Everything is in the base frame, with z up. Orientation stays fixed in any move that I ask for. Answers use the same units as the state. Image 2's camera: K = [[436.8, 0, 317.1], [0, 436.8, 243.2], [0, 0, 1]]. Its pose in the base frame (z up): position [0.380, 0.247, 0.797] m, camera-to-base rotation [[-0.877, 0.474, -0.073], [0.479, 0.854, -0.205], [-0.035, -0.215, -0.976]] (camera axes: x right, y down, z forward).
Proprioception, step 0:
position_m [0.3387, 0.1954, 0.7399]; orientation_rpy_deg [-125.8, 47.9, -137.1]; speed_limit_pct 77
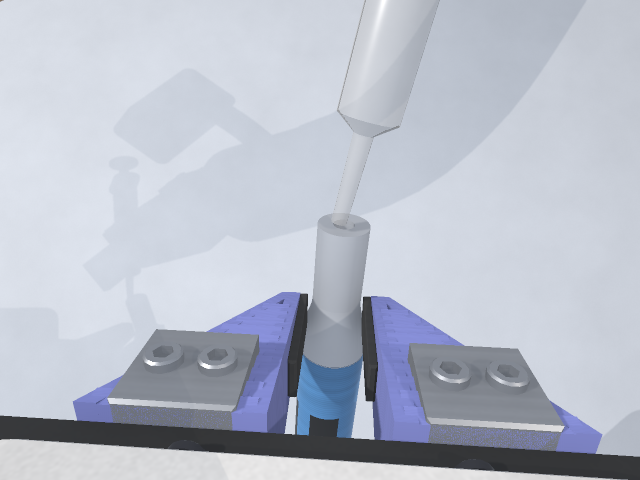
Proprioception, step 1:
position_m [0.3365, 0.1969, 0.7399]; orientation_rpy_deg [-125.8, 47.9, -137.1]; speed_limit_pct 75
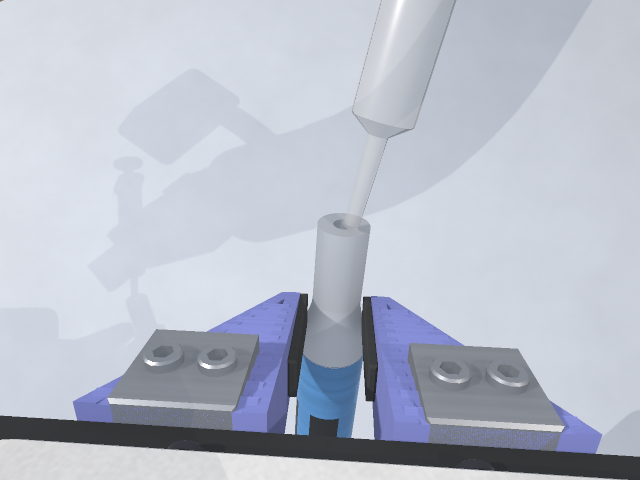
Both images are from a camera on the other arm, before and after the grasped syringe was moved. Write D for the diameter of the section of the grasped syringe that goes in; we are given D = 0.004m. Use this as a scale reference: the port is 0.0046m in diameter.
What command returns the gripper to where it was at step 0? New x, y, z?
[0.3387, 0.1954, 0.7399]
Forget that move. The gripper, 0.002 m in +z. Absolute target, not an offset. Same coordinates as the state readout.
[0.3365, 0.1969, 0.7419]
